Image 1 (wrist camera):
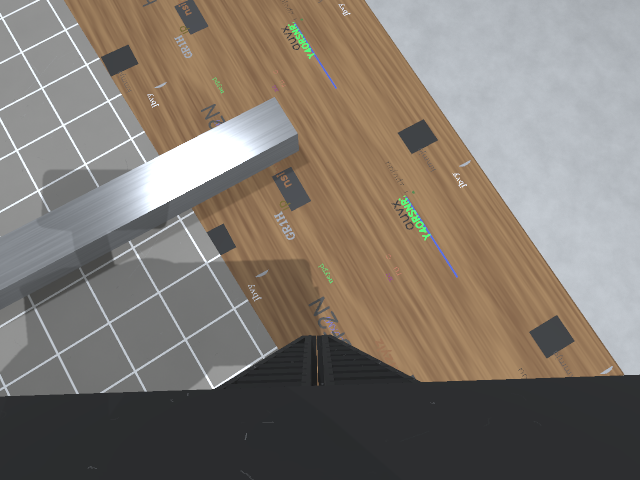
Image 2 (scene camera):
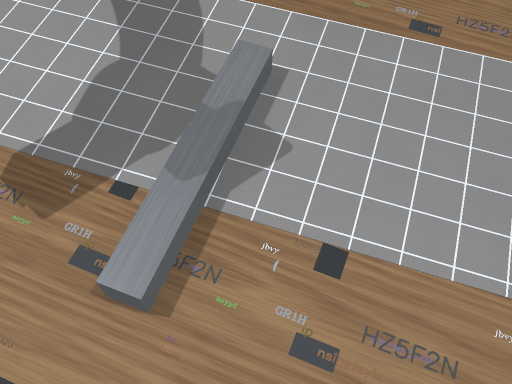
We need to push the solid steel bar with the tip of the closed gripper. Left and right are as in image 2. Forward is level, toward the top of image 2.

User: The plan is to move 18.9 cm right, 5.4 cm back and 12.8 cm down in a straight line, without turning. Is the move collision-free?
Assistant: Yes.
